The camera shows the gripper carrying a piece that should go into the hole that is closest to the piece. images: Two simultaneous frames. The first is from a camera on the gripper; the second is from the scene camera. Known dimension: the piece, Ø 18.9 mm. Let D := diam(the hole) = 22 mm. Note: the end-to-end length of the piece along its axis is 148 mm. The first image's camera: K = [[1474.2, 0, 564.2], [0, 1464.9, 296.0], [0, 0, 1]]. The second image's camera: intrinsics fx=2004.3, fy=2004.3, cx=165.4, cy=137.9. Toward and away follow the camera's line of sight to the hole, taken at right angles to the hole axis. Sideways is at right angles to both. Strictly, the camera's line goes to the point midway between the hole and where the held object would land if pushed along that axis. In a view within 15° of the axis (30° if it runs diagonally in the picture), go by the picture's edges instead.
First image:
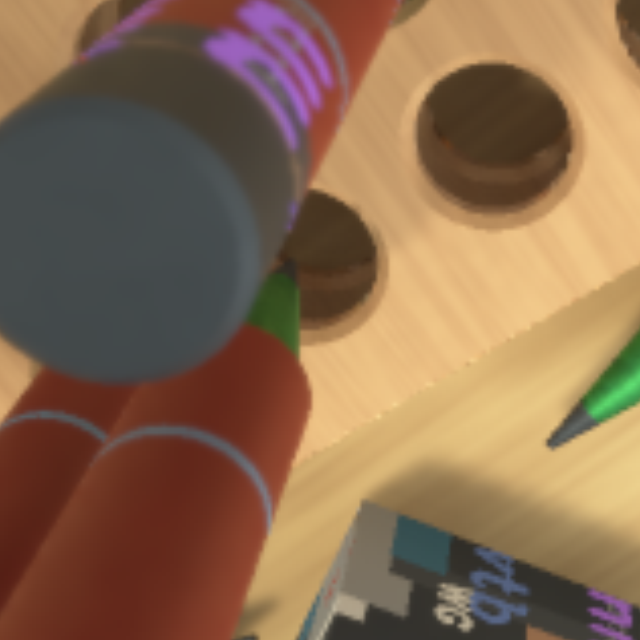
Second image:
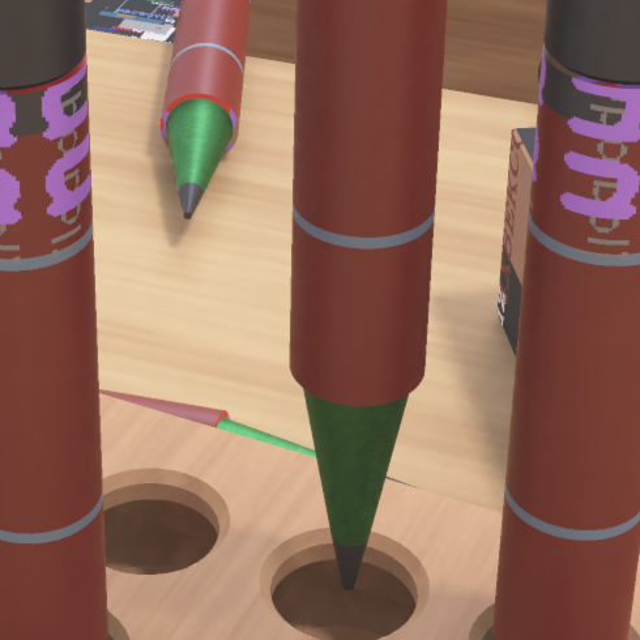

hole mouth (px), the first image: [298, 264]
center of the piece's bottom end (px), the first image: [291, 264]
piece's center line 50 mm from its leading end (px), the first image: [211, 434]
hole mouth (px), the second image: [344, 582]
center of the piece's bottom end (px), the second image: [348, 586]
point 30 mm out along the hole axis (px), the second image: [350, 421]
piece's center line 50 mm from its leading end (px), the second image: [359, 307]
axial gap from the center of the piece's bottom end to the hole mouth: 0 mm
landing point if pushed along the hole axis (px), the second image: [348, 586]
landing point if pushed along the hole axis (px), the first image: [291, 264]

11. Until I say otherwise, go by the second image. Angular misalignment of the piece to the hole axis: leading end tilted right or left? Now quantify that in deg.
0°
